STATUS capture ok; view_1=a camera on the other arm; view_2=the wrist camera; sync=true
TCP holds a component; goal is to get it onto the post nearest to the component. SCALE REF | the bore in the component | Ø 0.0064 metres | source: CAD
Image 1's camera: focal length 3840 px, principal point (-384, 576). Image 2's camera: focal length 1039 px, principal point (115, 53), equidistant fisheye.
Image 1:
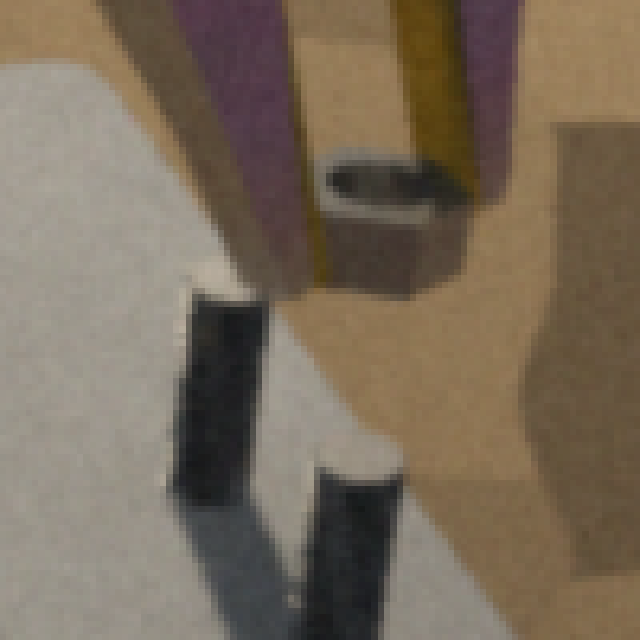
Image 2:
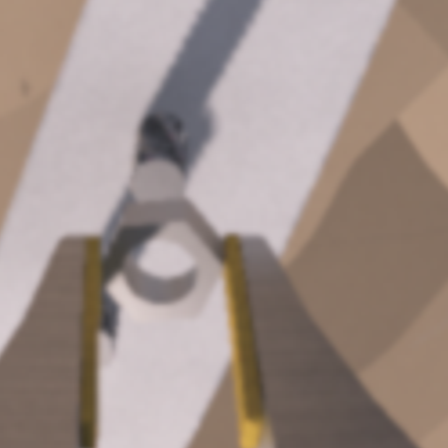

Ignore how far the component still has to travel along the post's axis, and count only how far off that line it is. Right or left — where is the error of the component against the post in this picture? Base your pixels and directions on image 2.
Right
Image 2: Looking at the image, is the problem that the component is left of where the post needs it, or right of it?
It's right of it.
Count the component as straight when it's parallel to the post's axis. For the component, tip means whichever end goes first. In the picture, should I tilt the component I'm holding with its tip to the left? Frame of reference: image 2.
Yes
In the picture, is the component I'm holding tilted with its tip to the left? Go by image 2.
No
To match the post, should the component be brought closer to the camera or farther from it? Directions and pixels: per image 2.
Closer
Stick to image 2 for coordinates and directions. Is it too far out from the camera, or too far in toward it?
Too far out from the camera, 0.7 mm.
